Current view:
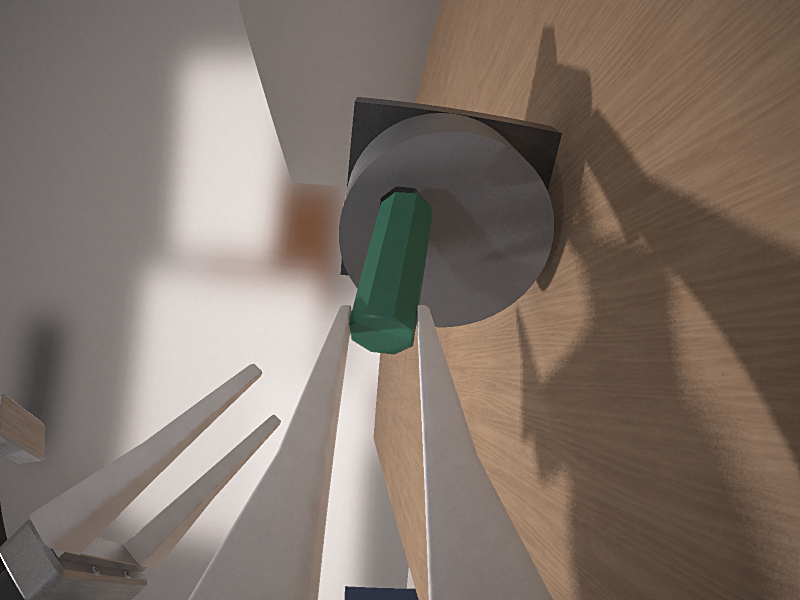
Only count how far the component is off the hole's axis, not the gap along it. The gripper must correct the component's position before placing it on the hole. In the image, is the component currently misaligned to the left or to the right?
To the right
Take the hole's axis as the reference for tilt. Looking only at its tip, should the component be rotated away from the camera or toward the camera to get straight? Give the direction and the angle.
Away from the camera, 16°
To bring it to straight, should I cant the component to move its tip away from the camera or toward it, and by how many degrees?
Tip away from the camera, 16°
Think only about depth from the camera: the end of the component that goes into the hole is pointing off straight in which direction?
Toward the camera
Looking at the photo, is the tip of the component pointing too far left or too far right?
It's pointing too far right.
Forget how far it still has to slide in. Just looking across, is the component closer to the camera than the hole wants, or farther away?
closer
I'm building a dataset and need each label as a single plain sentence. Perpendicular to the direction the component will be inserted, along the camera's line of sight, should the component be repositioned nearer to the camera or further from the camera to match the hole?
It should be repositioned further from the camera.
